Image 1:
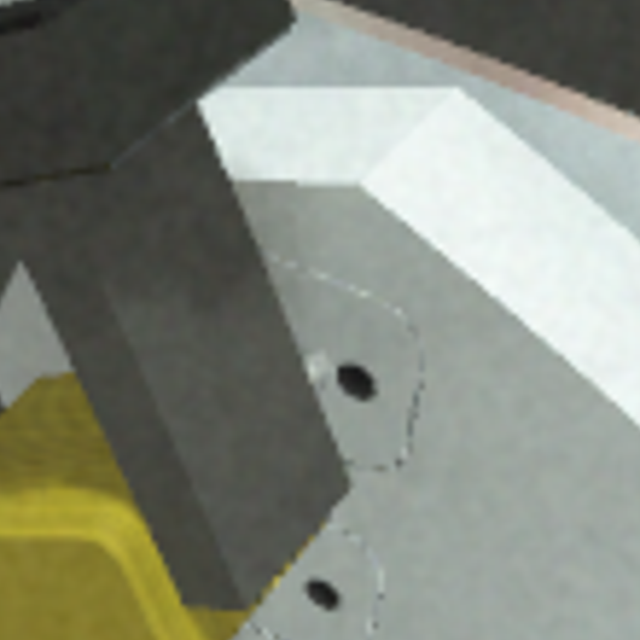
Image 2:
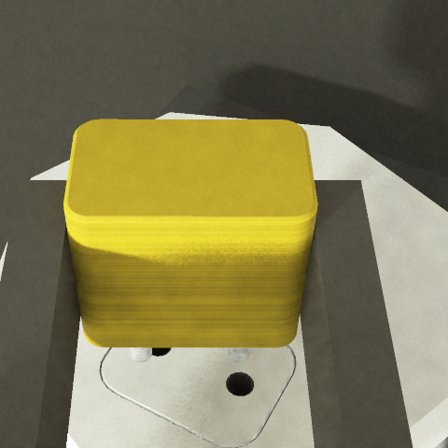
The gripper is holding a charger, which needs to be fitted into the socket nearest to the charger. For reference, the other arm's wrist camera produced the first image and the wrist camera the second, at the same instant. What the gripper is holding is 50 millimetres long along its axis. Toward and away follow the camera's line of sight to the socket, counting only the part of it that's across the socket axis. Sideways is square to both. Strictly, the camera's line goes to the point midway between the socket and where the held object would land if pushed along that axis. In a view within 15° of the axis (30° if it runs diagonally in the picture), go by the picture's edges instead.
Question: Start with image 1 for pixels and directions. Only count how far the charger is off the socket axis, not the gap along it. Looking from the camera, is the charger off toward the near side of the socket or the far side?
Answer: Near side

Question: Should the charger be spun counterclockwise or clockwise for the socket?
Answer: Clockwise
